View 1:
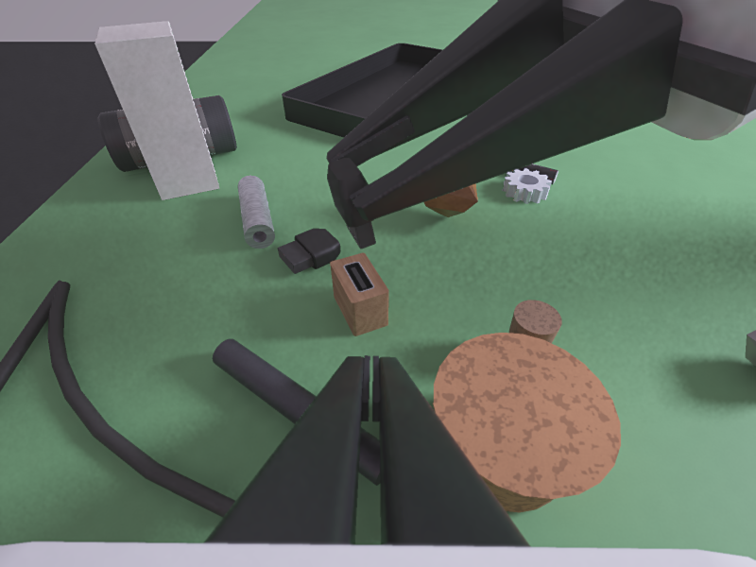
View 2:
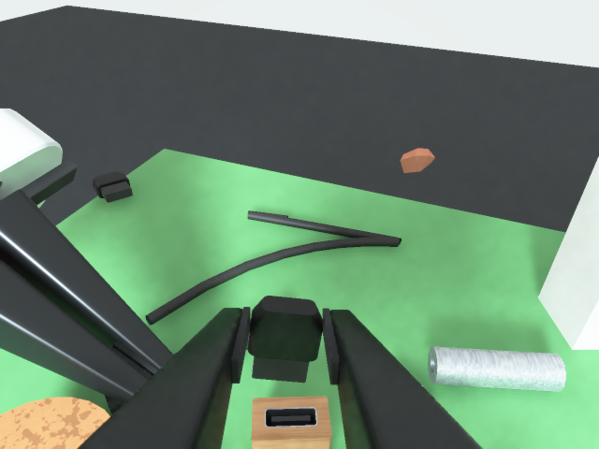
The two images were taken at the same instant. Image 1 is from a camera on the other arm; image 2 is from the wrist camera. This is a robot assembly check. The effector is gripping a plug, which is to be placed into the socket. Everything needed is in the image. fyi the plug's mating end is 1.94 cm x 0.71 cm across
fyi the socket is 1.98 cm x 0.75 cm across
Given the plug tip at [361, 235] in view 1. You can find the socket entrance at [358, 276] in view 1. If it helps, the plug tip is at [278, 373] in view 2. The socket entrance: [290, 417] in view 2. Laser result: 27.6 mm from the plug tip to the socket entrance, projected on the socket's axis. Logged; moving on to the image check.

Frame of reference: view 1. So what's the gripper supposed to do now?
Tilt the plug's tail end 10° to the right and 3° nearer to the camera, pivoting on its bottom. Roll it 3° anticlockwise, as seen from its tail end. Shift the plug 2.1 mm to the left and 4.5 mm further from the camera. Then guide it straight in.

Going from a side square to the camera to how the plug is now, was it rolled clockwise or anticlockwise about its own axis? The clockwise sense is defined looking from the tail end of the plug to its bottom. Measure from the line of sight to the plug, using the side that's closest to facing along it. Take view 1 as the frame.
Anticlockwise
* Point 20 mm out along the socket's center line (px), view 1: [356, 243]
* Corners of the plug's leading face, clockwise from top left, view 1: [346, 227], [361, 221], [376, 243], [360, 250]
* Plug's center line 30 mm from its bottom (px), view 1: [344, 169]
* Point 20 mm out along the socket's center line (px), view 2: [291, 385]
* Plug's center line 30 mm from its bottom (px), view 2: [289, 306]
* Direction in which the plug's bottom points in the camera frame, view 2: [-0.13, 0.89, 0.44]
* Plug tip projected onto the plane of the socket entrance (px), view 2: [278, 418]
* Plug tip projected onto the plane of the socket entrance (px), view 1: [363, 282]
